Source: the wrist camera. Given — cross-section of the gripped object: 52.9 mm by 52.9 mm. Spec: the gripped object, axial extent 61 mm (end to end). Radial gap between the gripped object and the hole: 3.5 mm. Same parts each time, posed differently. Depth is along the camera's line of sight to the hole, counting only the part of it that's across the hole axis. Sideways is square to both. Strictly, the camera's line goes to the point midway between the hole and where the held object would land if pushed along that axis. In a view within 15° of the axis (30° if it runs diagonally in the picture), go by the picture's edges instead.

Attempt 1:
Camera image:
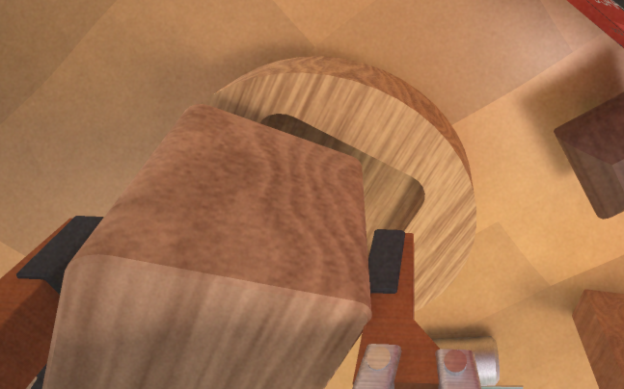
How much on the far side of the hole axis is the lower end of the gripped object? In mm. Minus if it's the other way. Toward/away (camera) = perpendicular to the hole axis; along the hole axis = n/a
0.0

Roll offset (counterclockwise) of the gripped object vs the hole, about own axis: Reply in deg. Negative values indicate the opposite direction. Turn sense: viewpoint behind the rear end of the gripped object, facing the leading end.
2

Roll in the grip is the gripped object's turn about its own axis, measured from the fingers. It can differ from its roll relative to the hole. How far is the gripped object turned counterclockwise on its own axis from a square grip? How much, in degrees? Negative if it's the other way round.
-28

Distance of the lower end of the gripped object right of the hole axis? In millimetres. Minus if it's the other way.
-20.0
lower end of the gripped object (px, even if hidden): (259, 196)

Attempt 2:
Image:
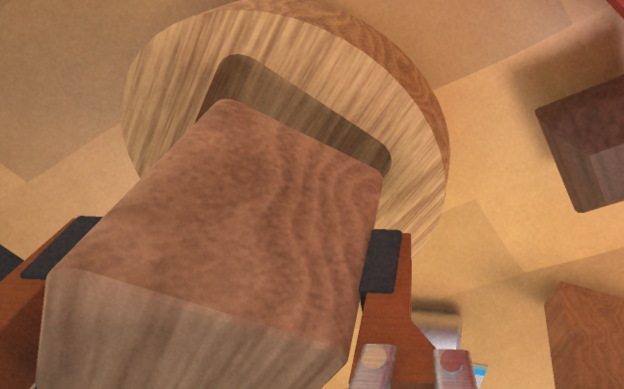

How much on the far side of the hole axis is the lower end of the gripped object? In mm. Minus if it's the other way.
2.1

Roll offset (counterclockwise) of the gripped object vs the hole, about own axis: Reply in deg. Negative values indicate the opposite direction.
3

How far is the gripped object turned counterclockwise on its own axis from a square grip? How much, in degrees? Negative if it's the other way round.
-31

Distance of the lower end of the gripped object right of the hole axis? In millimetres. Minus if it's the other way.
4.8
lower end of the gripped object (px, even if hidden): (280, 192)
